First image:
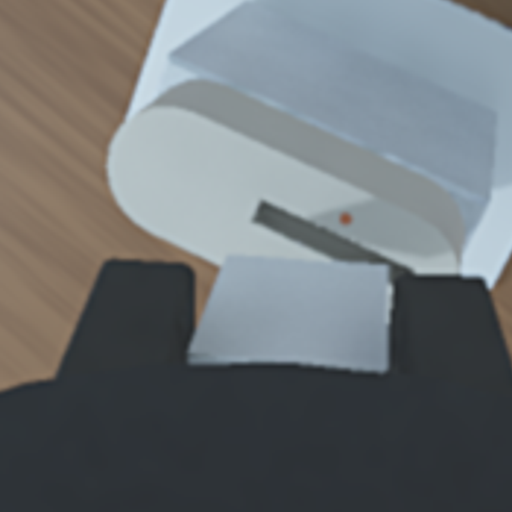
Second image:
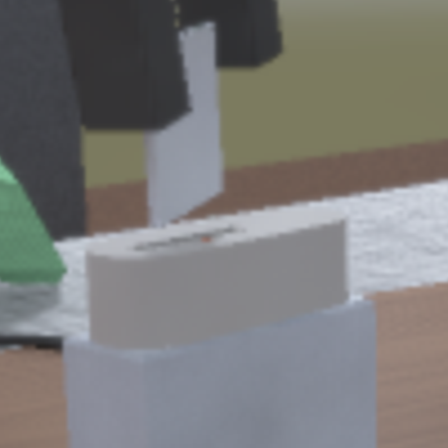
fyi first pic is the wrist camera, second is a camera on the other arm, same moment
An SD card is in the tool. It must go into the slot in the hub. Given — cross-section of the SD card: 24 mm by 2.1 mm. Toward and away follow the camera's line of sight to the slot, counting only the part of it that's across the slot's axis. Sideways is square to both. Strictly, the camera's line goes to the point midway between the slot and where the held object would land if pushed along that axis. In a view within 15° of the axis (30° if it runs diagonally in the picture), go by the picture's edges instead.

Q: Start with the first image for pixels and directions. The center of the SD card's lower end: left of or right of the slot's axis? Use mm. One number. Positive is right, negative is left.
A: -2

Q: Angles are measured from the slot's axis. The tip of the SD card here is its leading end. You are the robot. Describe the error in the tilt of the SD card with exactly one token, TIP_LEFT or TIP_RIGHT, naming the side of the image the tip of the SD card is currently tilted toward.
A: TIP_LEFT

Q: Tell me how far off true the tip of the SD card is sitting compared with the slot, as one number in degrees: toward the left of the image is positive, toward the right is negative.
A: 6°

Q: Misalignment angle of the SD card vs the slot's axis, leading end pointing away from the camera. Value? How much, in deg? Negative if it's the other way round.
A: +5

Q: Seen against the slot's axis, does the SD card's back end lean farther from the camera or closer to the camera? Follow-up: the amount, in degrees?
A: Closer, 5 degrees

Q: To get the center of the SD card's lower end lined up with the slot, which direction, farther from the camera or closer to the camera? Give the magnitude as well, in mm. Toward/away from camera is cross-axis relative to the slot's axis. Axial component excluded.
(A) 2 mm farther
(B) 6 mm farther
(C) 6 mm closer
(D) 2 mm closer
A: D

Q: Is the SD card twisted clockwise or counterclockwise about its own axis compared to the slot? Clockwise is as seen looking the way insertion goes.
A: Counterclockwise

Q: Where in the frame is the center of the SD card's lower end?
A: (306, 265)

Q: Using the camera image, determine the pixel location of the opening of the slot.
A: (333, 246)

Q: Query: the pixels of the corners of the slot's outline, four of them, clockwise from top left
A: (260, 199), (415, 270), (404, 292), (251, 221)

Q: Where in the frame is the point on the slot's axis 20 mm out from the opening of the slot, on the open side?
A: (306, 307)

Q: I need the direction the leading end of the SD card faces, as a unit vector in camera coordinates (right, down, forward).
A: [0.12, -0.26, 0.96]

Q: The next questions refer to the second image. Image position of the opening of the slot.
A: (187, 238)

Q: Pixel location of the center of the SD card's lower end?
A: (187, 209)

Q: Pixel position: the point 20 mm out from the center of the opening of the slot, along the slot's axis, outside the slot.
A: (182, 128)

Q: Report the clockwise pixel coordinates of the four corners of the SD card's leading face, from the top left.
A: (150, 227), (213, 190), (222, 191), (160, 229)

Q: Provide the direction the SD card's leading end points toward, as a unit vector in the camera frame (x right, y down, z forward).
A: [0.03, 0.92, 0.39]

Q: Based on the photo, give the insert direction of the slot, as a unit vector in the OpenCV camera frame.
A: [0.02, 0.96, 0.26]

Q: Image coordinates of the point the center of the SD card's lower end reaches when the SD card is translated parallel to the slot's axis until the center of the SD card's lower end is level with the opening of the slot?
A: (189, 234)

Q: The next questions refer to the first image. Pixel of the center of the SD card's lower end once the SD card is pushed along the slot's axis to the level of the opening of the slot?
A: (312, 252)
